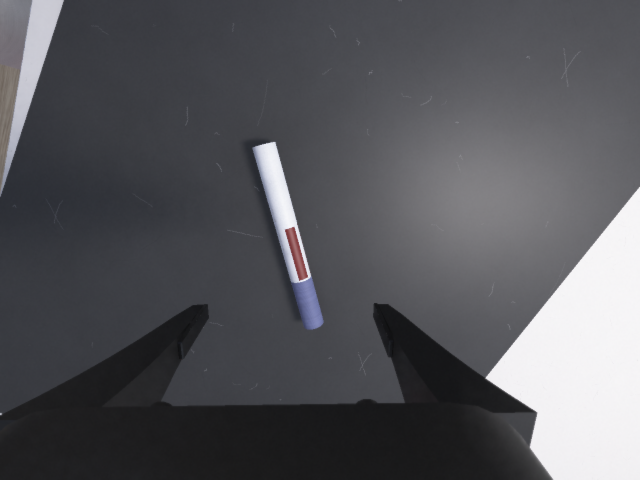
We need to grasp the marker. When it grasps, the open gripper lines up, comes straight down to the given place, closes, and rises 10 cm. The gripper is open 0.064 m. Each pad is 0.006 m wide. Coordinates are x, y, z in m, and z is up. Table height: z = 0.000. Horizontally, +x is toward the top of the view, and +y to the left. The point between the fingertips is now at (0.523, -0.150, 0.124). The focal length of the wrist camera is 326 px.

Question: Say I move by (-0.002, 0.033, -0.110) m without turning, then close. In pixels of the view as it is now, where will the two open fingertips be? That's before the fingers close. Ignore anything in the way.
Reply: (209, 241) and (299, 241)

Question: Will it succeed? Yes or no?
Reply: No

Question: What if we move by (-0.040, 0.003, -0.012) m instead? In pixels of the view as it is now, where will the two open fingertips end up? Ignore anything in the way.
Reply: (218, 377) and (358, 376)

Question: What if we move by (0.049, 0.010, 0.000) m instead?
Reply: (168, 184) and (352, 185)

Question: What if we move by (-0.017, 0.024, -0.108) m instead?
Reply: (222, 260) and (311, 260)

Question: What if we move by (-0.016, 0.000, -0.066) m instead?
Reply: (244, 282) and (352, 281)

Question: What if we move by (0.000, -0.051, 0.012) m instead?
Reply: (344, 324) and (520, 323)

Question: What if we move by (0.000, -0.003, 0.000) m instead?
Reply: (216, 310) and (380, 309)

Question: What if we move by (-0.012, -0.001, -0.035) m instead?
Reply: (233, 299) and (360, 299)
